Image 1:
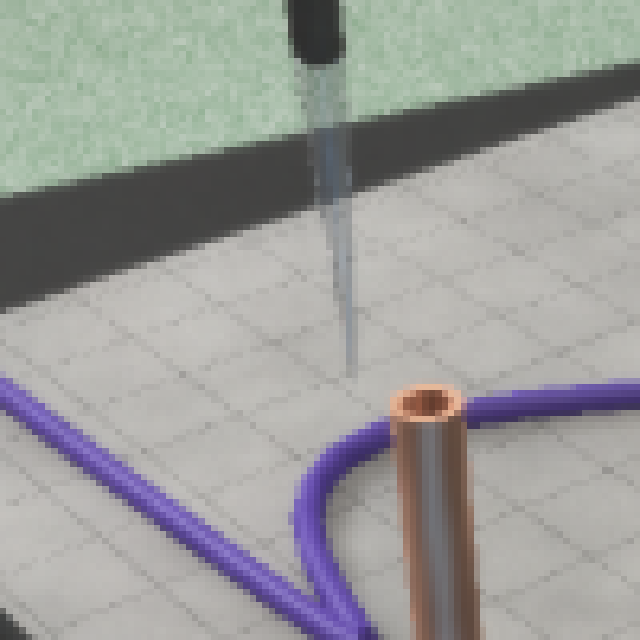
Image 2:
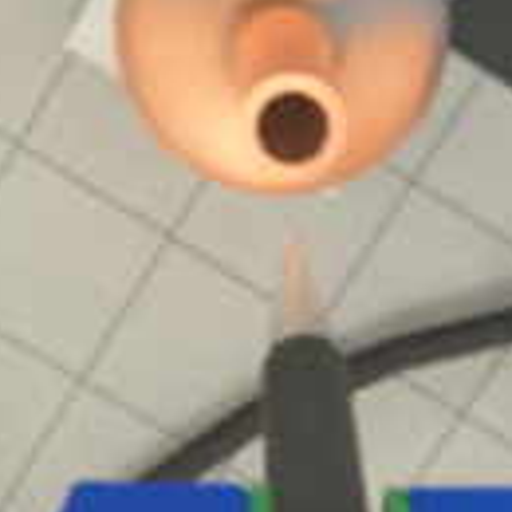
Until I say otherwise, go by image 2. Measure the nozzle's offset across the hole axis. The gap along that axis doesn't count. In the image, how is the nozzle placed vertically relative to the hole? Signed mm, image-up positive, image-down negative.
-9.0 mm
